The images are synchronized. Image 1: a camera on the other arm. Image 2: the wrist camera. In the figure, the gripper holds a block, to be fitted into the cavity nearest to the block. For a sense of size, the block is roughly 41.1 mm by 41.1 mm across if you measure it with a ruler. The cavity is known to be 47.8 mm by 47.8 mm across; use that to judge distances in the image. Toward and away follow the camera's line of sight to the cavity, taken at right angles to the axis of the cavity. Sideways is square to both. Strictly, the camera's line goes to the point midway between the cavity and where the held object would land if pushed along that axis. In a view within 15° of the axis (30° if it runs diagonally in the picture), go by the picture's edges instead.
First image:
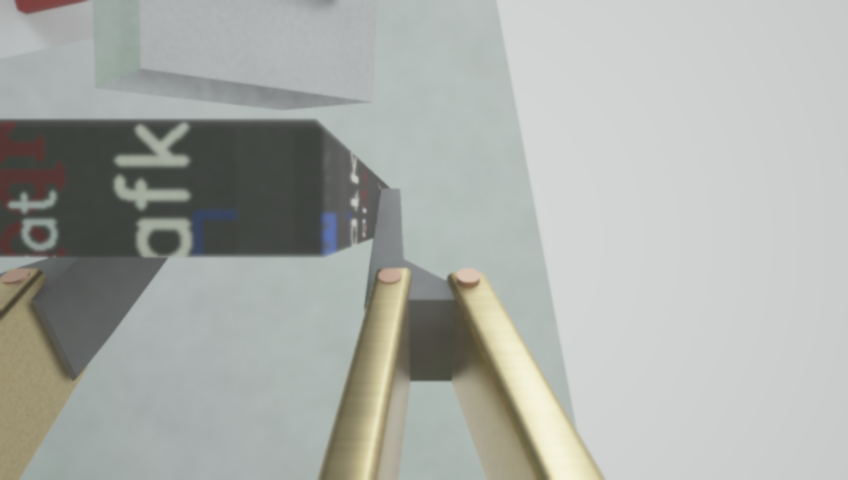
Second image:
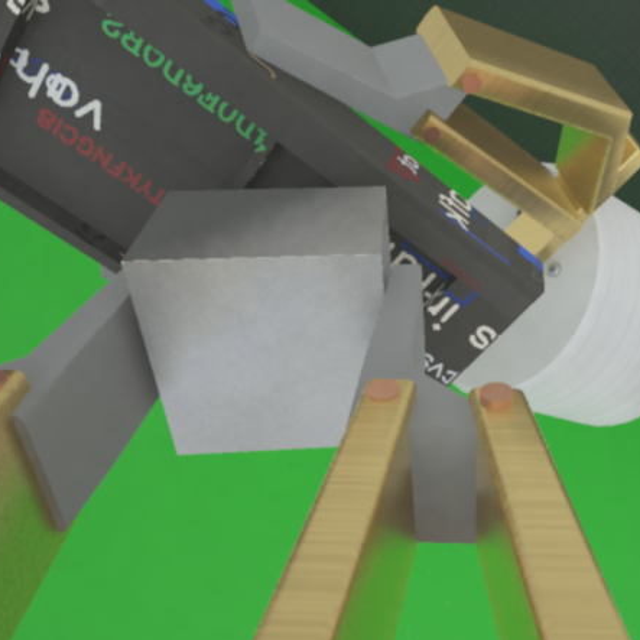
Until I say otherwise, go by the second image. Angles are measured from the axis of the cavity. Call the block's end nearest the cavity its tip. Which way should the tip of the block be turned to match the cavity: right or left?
Right
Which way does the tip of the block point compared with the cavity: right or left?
Left
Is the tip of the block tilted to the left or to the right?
The tip is tilted to the left.
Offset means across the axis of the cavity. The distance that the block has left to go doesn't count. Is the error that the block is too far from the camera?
No
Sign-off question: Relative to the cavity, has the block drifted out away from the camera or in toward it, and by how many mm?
In toward the camera, 7 mm
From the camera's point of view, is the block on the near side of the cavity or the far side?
The near side.
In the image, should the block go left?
No
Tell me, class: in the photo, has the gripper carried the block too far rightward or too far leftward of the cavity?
It has carried it too far leftward.
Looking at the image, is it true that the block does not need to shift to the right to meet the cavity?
No
